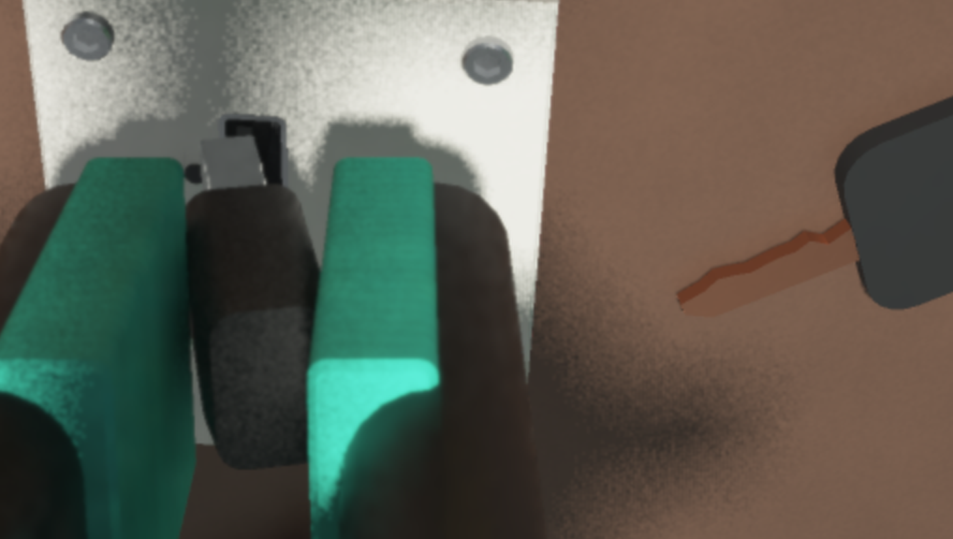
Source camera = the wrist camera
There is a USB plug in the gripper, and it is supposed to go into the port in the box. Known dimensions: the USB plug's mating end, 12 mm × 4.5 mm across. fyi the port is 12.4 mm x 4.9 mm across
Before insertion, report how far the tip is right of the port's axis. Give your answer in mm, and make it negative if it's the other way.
-2

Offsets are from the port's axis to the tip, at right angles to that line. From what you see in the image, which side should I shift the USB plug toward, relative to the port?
The right

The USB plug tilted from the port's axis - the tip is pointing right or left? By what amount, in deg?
11 degrees left

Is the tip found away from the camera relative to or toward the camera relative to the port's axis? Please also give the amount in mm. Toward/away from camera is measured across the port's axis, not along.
4 mm toward

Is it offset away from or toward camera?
Toward

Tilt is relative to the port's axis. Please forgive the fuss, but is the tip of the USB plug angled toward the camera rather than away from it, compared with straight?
No
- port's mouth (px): (254, 176)
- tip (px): (230, 202)
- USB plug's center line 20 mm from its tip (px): (255, 314)
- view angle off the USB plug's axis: 25 degrees
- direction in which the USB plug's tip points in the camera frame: [-0.18, -0.41, 0.90]
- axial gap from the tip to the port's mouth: 9 mm
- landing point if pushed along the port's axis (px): (246, 137)
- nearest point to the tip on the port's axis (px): (239, 241)
